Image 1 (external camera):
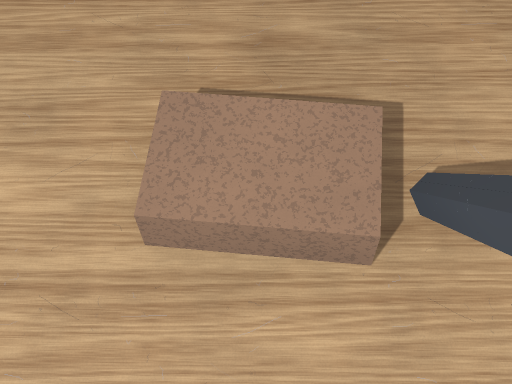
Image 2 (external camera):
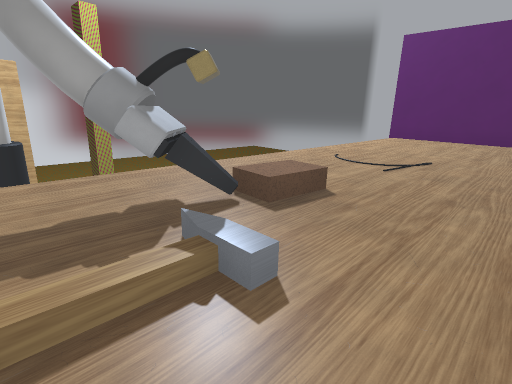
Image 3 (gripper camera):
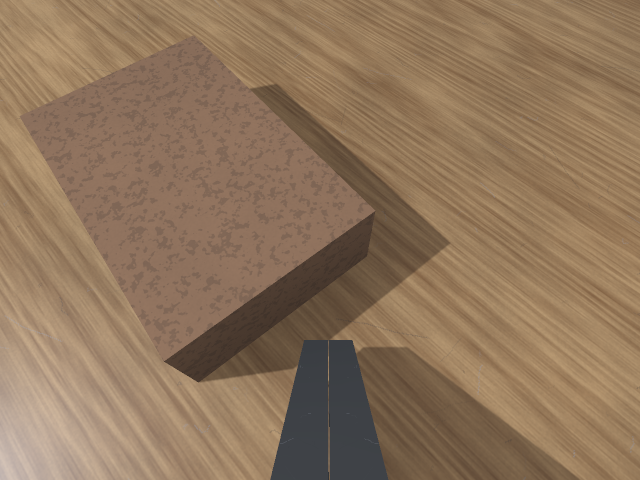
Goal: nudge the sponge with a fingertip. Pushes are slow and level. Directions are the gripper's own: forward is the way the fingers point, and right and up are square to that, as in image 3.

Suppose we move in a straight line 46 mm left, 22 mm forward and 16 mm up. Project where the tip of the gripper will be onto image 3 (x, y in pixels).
[186, 274]

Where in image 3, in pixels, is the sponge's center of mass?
[195, 187]

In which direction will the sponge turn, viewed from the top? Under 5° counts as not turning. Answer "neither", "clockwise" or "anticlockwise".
clockwise

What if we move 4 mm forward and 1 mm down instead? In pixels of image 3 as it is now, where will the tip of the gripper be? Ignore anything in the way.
[328, 351]

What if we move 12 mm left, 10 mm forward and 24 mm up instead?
[287, 270]

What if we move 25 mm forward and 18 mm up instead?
[327, 264]
